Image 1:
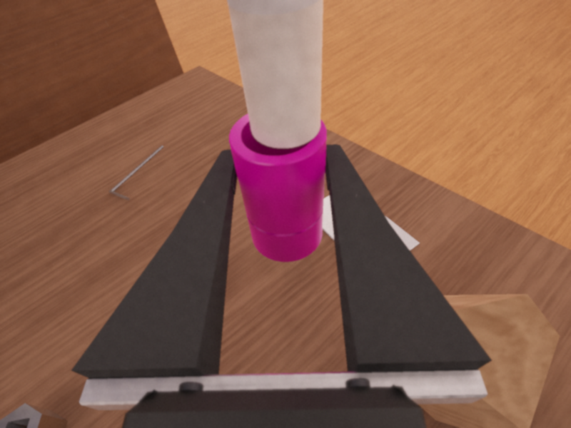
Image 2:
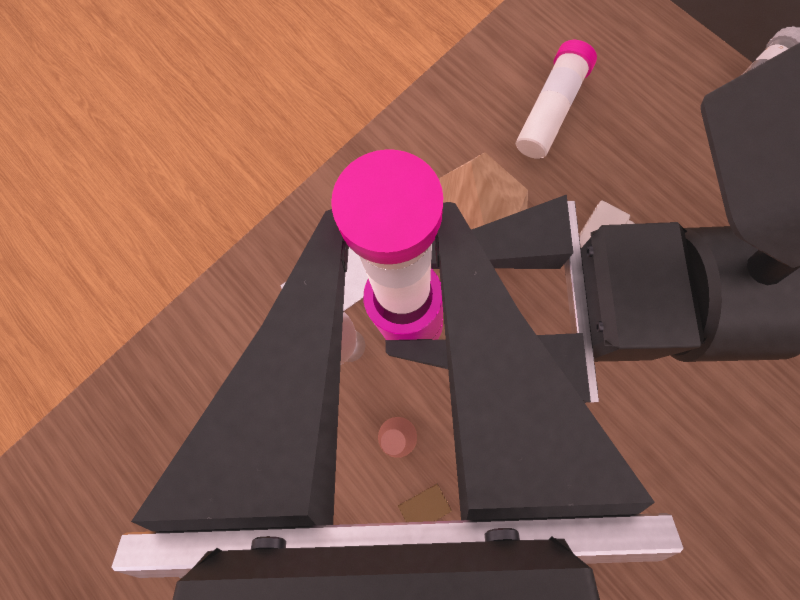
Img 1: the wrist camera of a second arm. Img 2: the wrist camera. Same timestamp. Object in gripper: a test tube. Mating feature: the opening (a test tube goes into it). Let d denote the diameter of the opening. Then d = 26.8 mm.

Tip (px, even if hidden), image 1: (285, 127)
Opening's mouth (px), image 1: (277, 131)
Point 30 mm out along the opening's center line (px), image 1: (269, 45)
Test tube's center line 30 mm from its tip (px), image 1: (278, 40)
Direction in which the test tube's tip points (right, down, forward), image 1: [0.06, 0.60, 0.79]
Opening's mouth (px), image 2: (402, 294)
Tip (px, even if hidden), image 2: (402, 286)
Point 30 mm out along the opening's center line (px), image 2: (395, 274)
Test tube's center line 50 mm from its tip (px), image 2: (395, 246)
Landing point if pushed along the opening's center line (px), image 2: (402, 288)
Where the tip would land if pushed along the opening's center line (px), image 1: (286, 131)
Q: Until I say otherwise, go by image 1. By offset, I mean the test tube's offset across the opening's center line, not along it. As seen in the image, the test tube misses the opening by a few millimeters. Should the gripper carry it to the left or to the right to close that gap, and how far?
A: To the left, 3 mm
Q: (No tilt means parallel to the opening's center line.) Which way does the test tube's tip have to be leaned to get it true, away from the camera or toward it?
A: Toward
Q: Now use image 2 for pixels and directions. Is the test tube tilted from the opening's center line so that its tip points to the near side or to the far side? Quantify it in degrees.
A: Far side, 1°
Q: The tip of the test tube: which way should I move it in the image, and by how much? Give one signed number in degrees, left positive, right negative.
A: -2°
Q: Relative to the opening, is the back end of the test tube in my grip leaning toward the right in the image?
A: Yes
